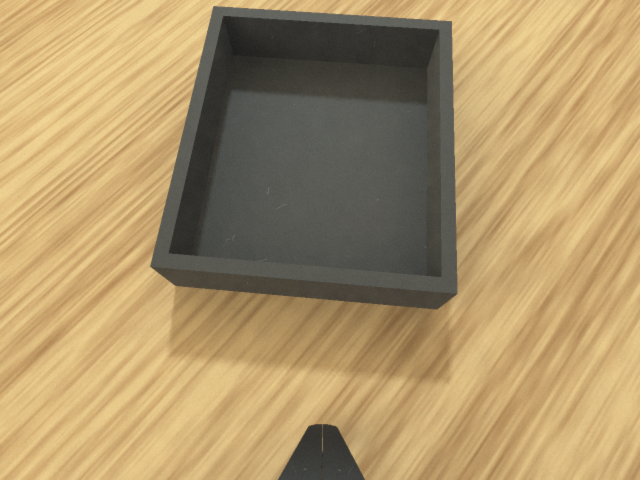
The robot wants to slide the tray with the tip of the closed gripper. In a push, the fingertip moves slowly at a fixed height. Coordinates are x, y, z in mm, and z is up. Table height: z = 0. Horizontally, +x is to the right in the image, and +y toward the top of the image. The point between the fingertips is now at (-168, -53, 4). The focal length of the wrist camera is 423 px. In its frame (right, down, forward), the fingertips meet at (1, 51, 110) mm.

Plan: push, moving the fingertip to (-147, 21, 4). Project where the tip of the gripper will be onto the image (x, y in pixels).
(387, 181)

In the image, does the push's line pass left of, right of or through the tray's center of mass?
Right of it

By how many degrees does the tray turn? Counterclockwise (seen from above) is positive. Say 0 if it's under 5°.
23

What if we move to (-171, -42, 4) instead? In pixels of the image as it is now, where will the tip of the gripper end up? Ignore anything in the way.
(309, 392)
